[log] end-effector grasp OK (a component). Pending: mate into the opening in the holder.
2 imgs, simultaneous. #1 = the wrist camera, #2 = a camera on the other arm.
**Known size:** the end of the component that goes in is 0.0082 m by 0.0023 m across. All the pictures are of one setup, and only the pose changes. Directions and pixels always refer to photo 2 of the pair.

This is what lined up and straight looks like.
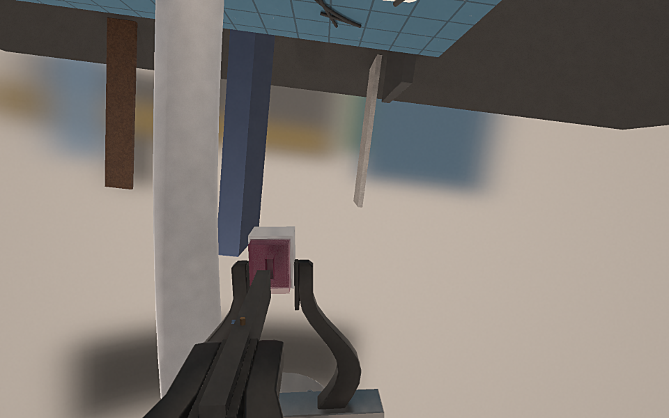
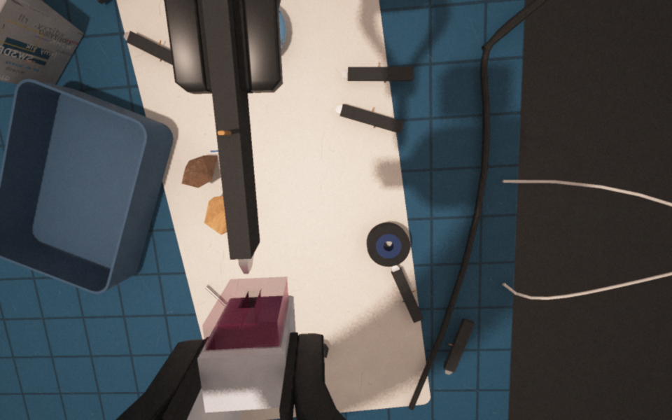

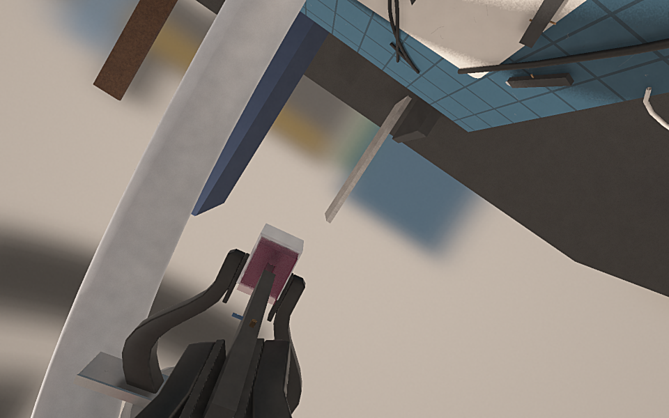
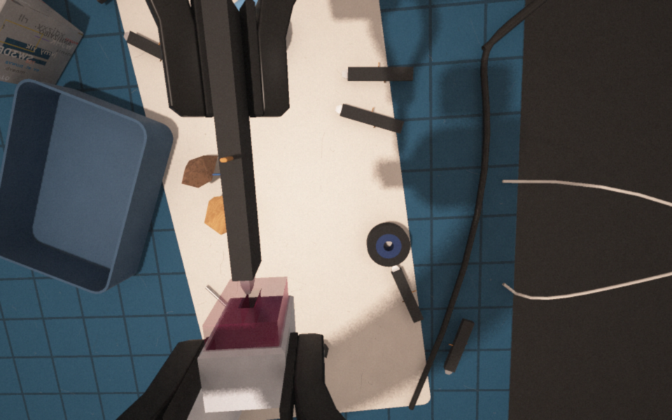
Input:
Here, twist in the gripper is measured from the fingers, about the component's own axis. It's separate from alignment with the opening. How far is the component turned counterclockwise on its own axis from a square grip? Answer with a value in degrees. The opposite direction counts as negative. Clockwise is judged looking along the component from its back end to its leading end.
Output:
-26.5
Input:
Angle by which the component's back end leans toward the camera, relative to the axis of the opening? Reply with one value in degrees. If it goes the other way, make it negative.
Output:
-0.2
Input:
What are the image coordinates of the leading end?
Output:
(249, 290)
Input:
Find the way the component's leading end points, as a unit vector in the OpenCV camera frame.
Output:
[0.03, 0.97, 0.23]

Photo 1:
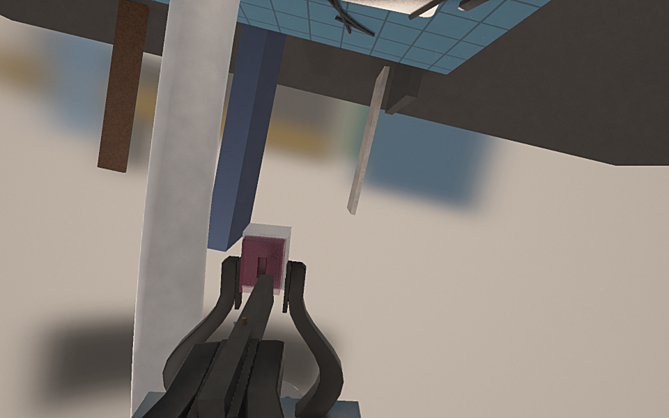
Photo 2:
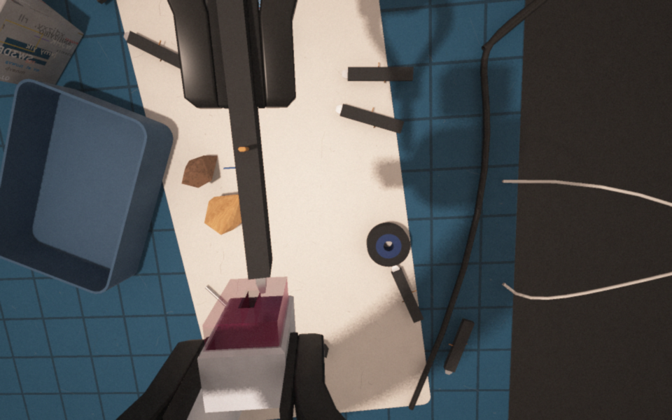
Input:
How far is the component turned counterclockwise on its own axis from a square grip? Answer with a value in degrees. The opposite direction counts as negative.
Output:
-0.4
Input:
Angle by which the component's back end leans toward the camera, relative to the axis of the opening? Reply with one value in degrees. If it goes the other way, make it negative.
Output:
-2.4
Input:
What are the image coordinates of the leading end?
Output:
(263, 289)
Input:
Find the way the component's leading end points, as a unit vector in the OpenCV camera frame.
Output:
[0.05, 0.98, 0.19]

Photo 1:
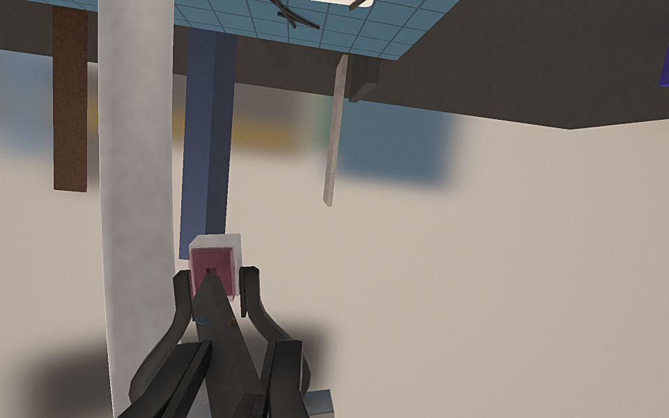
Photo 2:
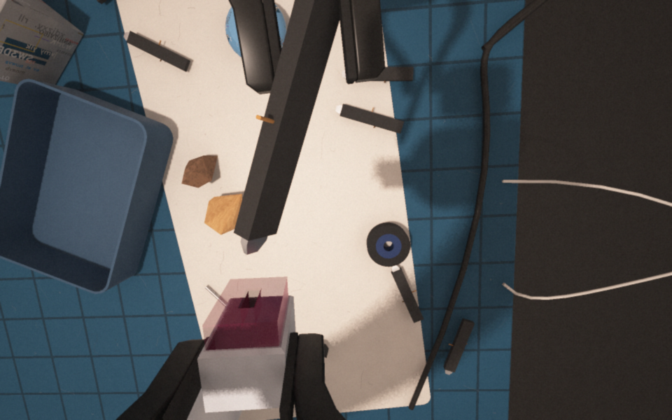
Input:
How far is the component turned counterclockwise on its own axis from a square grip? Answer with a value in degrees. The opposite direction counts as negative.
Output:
-30.0
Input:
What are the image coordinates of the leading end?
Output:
(250, 252)
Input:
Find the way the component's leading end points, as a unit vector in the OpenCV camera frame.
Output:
[-0.31, 0.93, 0.21]

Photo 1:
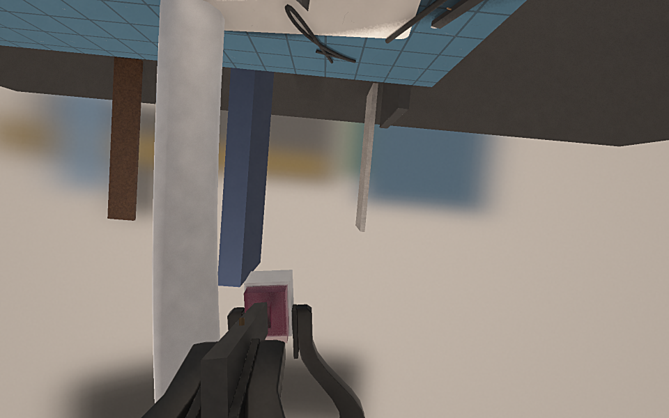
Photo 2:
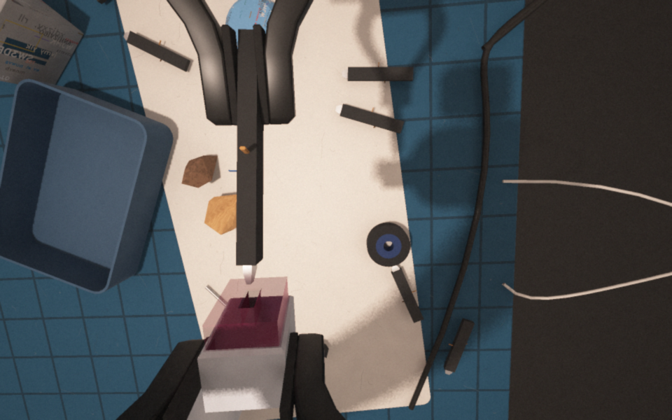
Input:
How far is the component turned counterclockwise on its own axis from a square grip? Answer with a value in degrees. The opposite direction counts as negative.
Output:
+3.1
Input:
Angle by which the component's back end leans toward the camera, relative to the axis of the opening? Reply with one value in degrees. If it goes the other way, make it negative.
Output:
-14.3
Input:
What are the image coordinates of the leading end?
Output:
(250, 282)
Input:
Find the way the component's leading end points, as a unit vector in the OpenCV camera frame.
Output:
[0.00, 1.00, -0.04]

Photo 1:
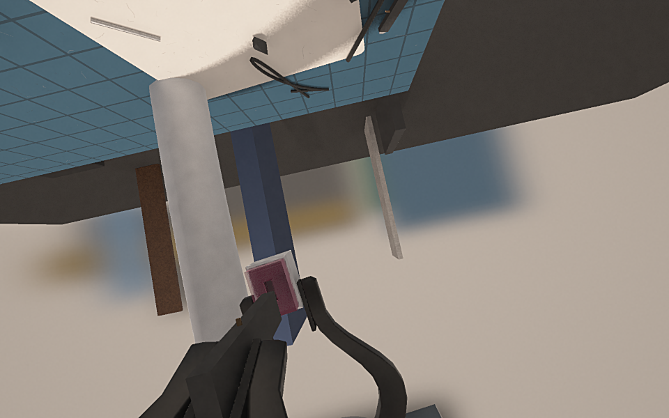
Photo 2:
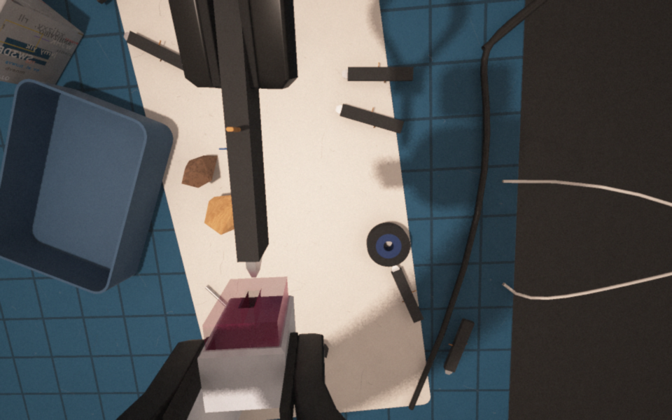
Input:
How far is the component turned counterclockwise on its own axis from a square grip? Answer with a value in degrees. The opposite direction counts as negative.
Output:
+15.8
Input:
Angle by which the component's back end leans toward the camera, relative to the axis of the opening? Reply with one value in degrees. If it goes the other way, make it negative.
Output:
0.0
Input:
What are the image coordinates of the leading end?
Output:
(255, 273)
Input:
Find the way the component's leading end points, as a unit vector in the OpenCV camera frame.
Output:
[0.01, 0.97, 0.23]
